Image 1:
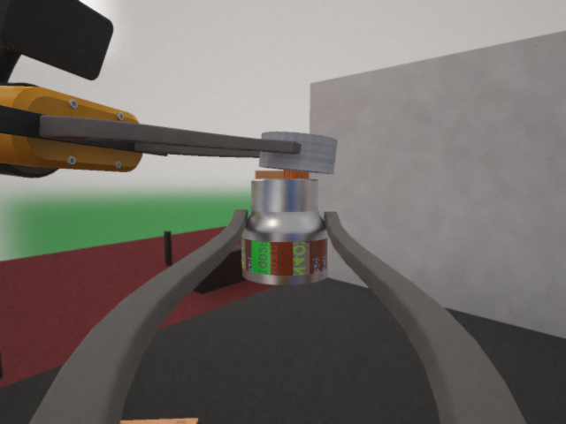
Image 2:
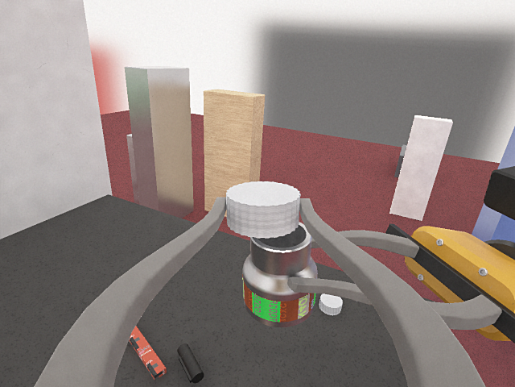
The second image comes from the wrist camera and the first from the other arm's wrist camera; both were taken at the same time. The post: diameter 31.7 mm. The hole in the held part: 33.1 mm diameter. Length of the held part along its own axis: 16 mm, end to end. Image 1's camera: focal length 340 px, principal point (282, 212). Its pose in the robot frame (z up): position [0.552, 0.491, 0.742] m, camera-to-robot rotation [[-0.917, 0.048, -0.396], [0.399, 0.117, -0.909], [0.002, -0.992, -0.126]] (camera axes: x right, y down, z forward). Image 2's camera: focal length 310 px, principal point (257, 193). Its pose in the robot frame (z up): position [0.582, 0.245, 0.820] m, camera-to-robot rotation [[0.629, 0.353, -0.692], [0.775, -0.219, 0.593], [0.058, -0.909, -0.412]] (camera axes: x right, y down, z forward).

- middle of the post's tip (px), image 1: (285, 179)
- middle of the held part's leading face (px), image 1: (296, 170)
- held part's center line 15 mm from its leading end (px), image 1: (299, 139)
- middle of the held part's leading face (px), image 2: (262, 221)
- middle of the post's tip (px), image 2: (280, 232)
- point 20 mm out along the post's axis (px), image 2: (281, 198)
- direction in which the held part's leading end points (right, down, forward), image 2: [-0.01, 0.94, 0.33]
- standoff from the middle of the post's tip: 5 mm
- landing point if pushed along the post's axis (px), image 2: (262, 229)
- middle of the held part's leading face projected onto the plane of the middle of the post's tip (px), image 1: (296, 180)
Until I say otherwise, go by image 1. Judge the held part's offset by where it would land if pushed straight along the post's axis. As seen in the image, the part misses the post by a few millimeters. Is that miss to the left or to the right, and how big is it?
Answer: To the right, 5 mm
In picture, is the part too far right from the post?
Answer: Yes
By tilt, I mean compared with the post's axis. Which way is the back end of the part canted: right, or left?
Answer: It's canted right.
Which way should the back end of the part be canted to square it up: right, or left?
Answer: It should be canted left.
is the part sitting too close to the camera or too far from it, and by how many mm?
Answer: too far from the camera, 8 mm
